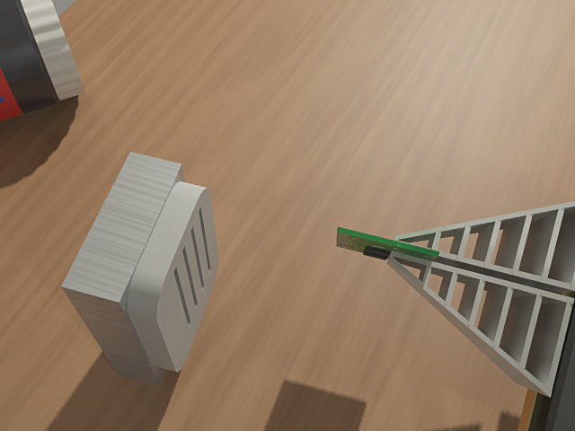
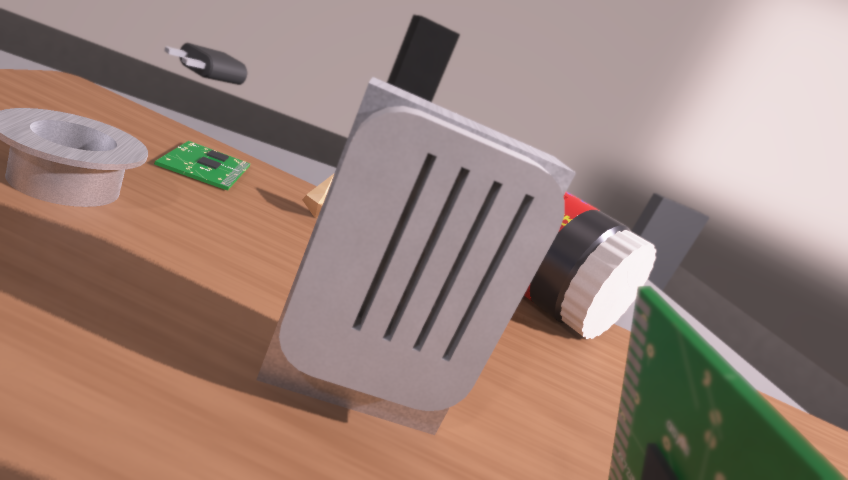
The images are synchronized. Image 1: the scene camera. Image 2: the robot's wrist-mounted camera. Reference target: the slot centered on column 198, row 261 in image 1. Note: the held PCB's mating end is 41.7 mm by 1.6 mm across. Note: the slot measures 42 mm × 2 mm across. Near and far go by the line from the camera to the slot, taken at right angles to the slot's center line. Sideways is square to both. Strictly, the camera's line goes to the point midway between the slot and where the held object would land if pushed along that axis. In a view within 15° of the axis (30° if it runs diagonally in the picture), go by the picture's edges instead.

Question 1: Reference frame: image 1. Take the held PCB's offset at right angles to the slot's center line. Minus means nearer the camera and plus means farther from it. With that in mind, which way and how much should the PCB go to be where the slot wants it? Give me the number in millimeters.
-5.2 mm

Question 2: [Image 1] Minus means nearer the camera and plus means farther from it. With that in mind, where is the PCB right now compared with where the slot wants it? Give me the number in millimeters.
+5.2 mm

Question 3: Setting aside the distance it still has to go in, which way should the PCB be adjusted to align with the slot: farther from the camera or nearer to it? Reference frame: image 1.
Nearer

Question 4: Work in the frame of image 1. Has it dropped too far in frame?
No

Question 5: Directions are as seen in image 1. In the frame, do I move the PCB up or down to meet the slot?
down
